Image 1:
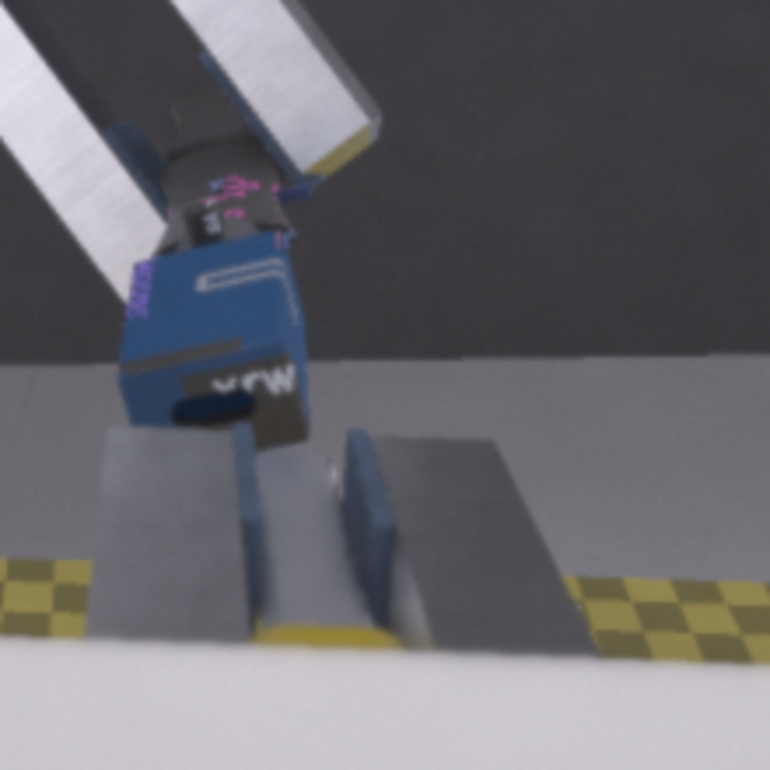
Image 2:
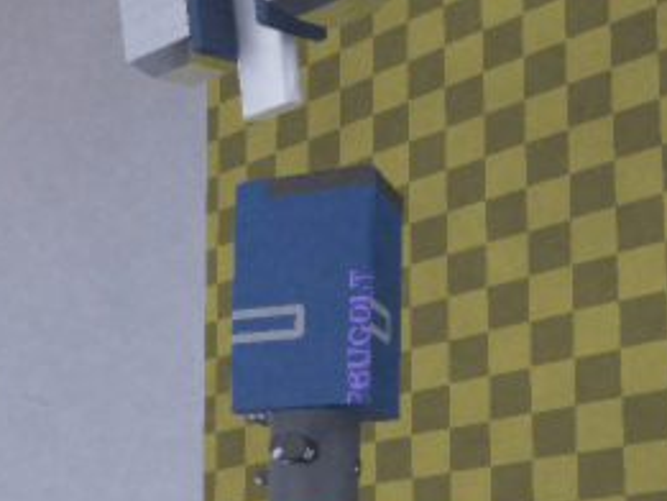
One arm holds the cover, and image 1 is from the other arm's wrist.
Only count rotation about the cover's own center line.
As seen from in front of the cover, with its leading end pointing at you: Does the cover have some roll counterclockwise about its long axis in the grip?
No
